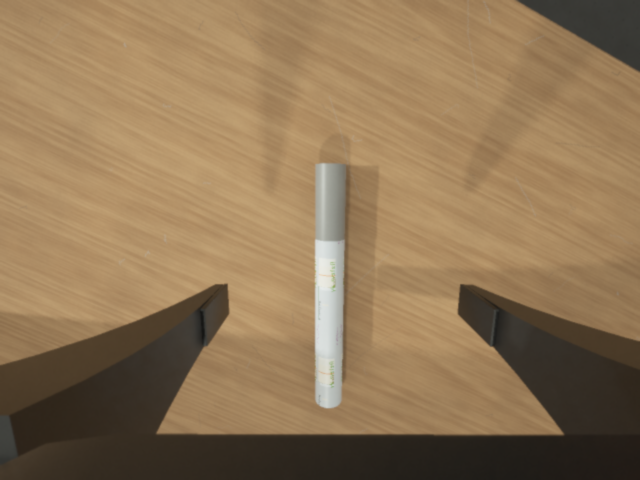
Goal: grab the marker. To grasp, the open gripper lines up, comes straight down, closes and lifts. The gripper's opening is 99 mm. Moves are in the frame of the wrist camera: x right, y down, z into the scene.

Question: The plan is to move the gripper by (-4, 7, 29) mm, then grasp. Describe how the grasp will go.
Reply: The fingers miss it, and close on air.

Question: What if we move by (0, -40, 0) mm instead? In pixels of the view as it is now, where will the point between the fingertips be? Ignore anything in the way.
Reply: (343, 206)

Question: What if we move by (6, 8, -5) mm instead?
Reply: (358, 319)

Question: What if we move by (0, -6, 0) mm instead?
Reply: (343, 285)

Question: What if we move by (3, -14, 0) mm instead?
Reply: (350, 266)

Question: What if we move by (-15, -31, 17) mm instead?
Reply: (310, 227)

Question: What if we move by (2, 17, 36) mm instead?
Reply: (341, 317)
